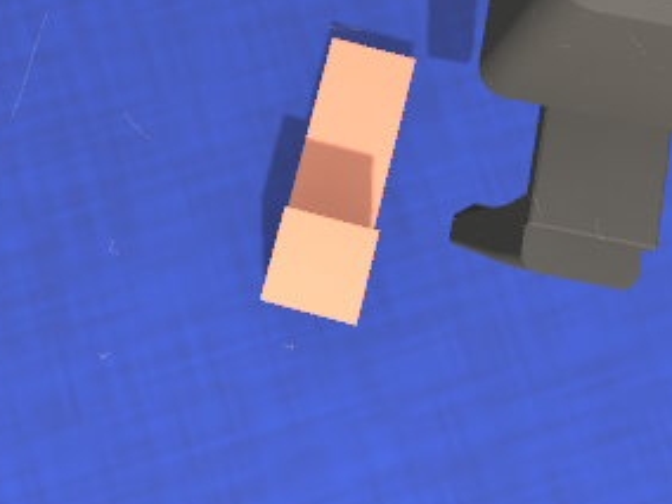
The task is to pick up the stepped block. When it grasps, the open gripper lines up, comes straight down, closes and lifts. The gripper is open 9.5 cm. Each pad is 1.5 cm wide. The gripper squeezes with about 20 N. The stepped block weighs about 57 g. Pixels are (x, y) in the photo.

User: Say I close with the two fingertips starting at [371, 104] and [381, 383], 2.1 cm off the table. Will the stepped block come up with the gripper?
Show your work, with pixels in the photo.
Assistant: Way in: clear.
The fingers overlap it by 2.4 cm from their tips.
They meet a corner or a slope.
That's too steep for friction to hold.
Answer: No.
